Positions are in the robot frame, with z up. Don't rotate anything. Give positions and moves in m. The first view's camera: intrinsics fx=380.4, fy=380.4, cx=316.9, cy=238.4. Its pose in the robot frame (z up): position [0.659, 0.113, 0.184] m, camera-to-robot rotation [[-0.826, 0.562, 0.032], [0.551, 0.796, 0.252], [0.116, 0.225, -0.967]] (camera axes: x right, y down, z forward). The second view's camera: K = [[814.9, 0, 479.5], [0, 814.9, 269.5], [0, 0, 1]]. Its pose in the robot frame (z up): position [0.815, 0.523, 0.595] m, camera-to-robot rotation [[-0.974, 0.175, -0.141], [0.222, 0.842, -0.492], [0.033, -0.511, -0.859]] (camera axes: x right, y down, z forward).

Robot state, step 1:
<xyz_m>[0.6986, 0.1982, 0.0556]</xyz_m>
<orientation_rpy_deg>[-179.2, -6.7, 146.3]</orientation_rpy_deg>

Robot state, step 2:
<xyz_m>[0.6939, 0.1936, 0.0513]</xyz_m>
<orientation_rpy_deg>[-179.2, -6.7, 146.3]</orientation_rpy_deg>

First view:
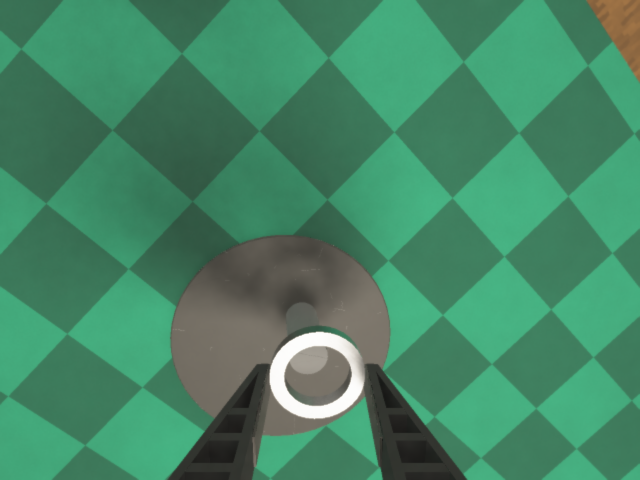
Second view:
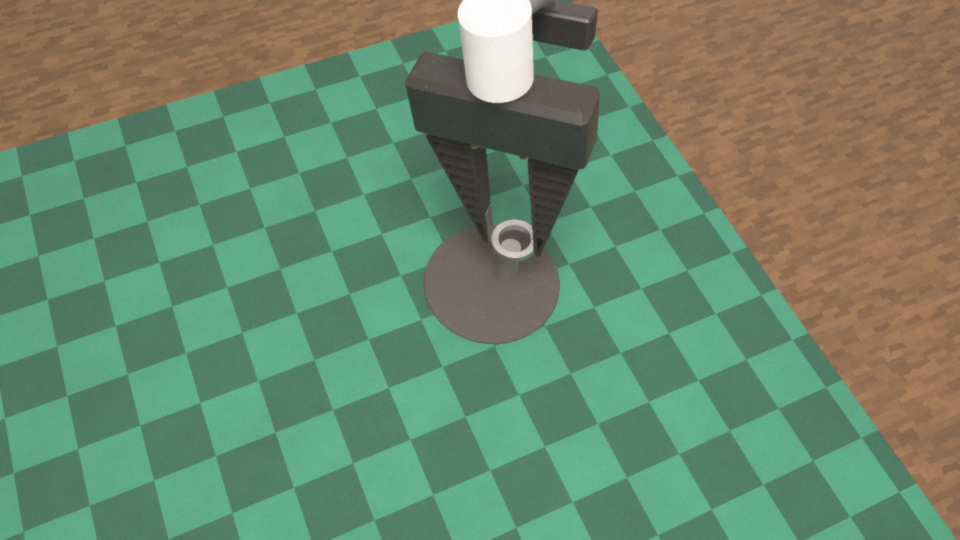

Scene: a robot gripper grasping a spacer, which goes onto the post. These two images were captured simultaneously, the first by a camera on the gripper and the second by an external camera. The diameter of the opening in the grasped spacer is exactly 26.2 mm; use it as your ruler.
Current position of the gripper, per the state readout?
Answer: [0.6939, 0.1936, 0.0513]

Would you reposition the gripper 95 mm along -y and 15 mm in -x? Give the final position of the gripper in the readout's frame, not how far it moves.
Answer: [0.6789, 0.0986, 0.0513]

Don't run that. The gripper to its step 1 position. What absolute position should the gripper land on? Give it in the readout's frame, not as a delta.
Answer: [0.6986, 0.1982, 0.0556]

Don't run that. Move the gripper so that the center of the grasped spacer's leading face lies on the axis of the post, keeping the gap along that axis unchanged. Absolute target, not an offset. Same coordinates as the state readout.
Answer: [0.6959, 0.1921, 0.0513]
